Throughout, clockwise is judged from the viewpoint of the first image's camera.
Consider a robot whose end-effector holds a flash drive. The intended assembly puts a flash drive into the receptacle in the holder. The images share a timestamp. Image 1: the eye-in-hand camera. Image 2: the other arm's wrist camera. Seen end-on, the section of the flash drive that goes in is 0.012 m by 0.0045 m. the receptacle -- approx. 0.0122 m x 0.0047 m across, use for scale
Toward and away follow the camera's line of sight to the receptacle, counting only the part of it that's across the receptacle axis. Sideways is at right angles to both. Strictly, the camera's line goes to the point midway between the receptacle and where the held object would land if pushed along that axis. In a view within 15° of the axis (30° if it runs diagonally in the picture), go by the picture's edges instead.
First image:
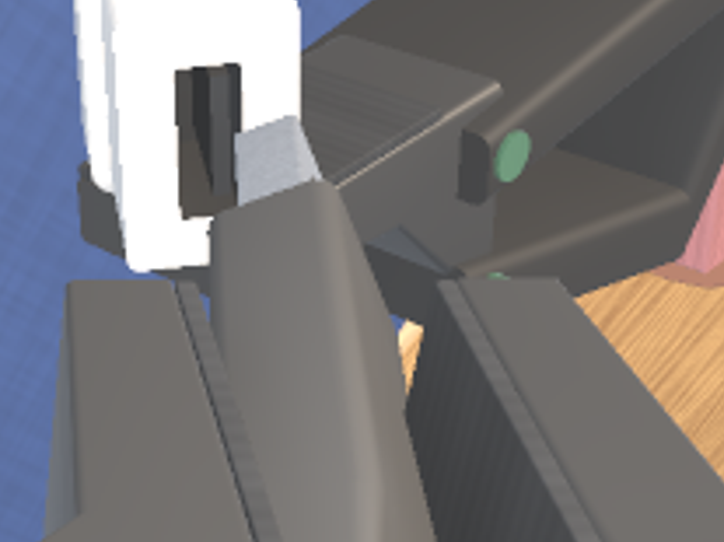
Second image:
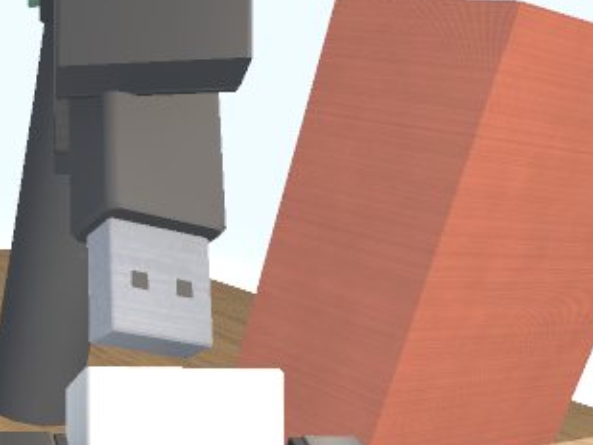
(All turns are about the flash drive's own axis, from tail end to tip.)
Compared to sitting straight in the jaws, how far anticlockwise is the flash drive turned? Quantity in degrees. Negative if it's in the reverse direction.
28
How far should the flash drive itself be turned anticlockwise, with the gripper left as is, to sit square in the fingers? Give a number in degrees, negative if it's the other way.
-28
